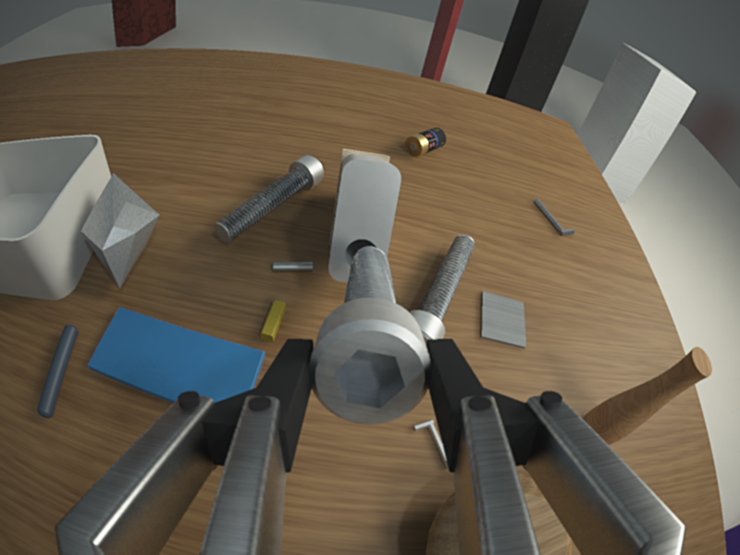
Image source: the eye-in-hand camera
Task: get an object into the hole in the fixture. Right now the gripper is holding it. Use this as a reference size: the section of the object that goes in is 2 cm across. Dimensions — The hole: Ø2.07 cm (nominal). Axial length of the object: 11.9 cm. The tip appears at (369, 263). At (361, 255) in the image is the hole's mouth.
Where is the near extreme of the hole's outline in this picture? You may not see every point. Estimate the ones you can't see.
(358, 239)
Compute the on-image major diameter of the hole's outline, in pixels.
33
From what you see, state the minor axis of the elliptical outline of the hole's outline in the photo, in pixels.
32
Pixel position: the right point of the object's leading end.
(386, 261)
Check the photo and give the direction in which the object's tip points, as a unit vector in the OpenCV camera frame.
[0.00, -0.27, 0.96]
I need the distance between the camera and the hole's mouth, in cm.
23.7 cm
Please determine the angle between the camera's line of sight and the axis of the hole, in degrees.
17
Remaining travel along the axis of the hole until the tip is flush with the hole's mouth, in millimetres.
30.4 mm
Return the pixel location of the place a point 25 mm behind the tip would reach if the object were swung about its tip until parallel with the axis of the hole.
(373, 280)
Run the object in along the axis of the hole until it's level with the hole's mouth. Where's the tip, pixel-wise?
(366, 248)
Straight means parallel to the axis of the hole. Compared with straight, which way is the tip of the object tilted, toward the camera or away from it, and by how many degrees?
Away from the camera, 5°
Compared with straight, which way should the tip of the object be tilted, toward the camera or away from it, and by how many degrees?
Toward the camera, 5°
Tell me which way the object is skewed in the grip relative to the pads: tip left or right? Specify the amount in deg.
0 degrees
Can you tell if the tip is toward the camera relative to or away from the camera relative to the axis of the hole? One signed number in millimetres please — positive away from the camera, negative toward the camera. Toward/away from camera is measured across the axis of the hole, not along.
-3.9
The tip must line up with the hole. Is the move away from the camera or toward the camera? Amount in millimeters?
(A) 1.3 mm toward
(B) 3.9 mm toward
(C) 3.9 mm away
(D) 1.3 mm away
C
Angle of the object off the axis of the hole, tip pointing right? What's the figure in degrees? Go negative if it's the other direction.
3
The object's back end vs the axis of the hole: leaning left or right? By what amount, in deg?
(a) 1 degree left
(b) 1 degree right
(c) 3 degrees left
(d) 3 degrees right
c
